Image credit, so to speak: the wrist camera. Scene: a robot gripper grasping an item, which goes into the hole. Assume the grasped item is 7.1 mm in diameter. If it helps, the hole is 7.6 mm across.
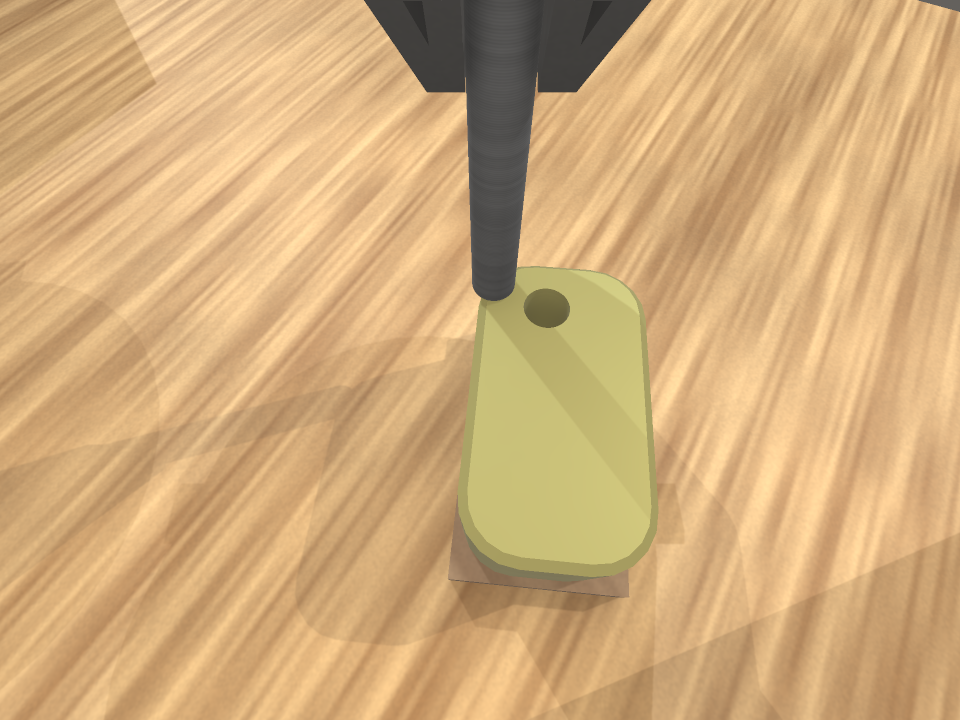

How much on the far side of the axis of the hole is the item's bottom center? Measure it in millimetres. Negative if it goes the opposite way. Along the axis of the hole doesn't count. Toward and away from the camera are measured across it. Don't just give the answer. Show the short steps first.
Bottom at (493, 283), hole at (546, 307)
Gap along the axis ≈ 0.6 mm
Pushed straight in, it lands at (493, 285)
Its miss has a component of 16.2 px to the far side
Scale that way ≈ 5.05 px/mm
Offset = 16.2 / 5.05 = 3.2 mm
So: 3.2
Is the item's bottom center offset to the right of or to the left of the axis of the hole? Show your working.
Bottom at (493, 283), hole at (546, 307)
Gap along the axis ≈ 0.6 mm
Pushed straight in, it lands at (493, 285)
Its miss has a component of 55.7 px left
Scale that way ≈ 6.04 px/mm
Offset = 55.7 / 6.04 = 9.2 mm
So: Left
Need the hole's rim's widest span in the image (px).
47 px
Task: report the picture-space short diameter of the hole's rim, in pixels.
39 px
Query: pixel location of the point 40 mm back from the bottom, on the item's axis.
(502, 28)
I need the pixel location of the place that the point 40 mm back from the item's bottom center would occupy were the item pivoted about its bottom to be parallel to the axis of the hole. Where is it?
(502, 28)
